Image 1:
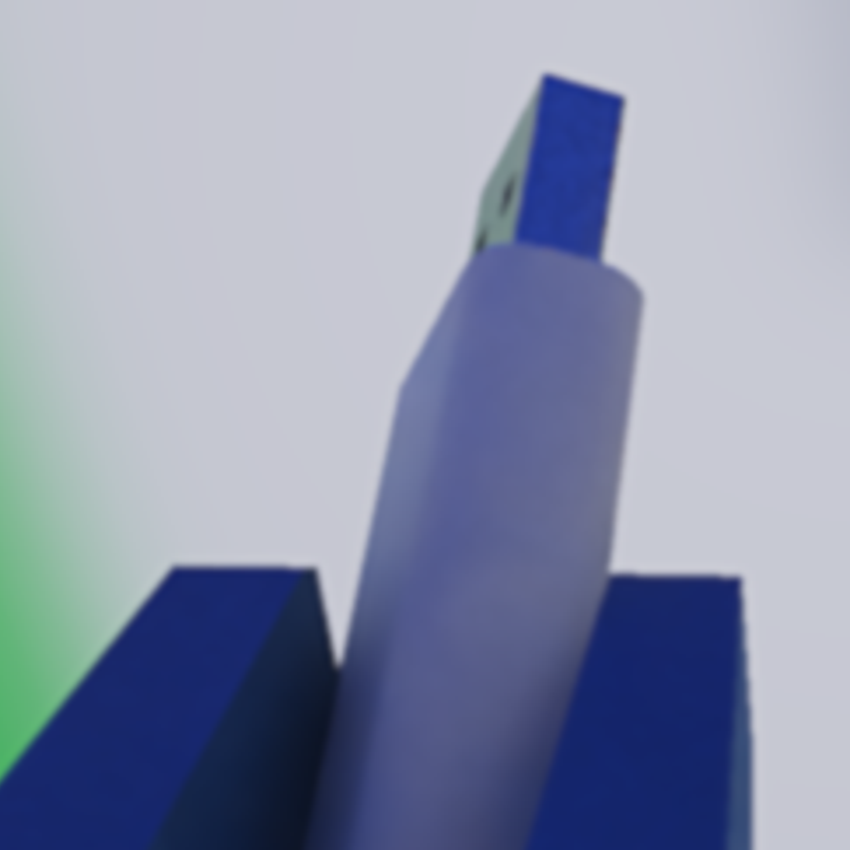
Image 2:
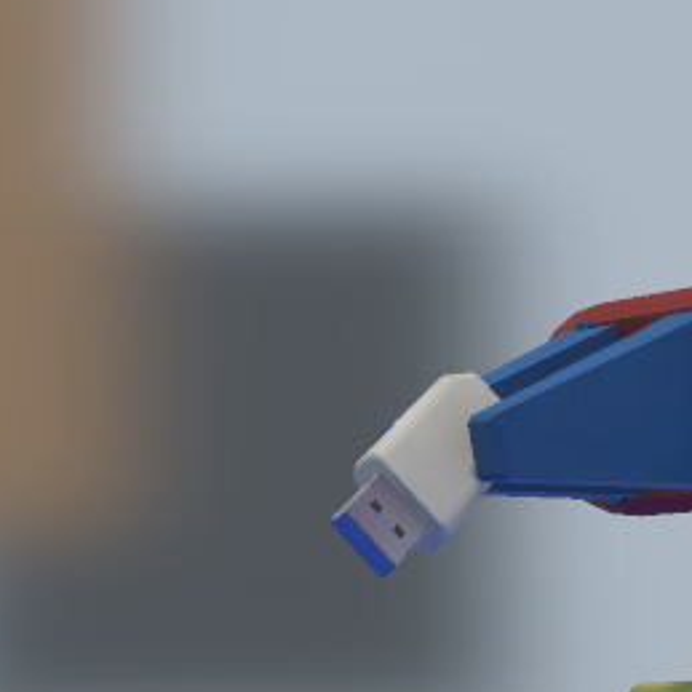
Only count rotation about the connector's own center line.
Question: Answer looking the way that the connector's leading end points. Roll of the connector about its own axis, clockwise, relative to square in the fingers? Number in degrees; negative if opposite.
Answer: 26
